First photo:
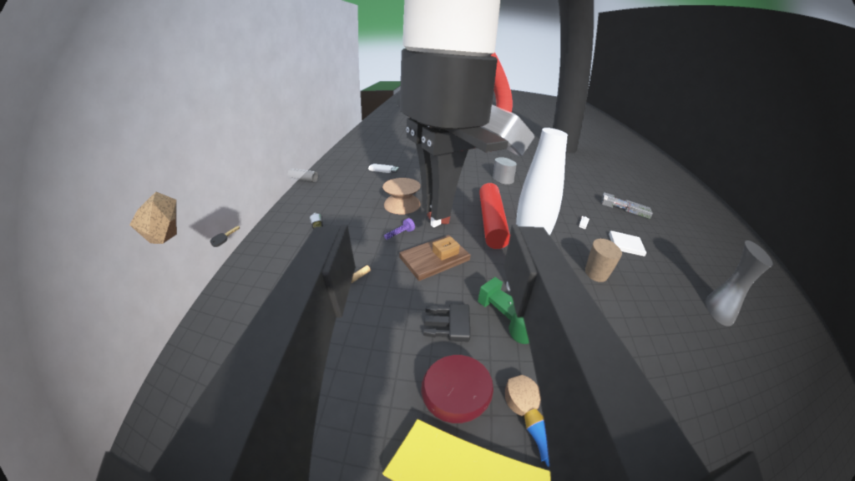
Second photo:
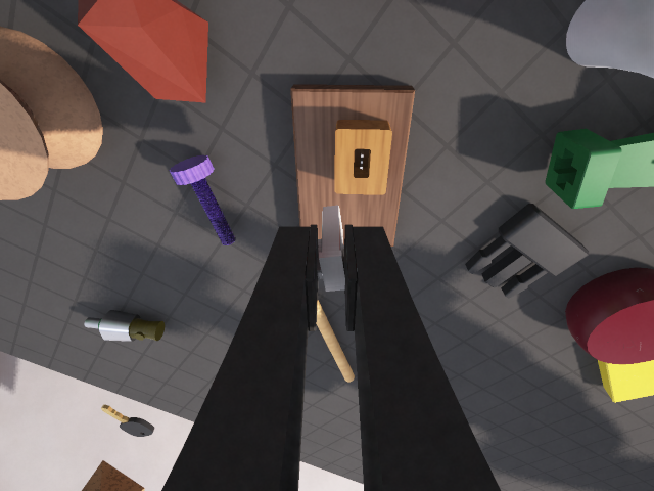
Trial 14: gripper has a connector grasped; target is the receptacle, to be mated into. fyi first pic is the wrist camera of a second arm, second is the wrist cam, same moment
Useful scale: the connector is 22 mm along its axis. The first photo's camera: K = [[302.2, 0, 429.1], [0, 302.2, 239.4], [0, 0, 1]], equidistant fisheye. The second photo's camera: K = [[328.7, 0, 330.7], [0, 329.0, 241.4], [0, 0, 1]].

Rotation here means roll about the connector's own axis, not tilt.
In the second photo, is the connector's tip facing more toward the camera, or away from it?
away

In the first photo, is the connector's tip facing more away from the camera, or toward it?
away

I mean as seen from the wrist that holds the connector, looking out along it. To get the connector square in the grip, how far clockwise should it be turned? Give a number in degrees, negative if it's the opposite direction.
+8
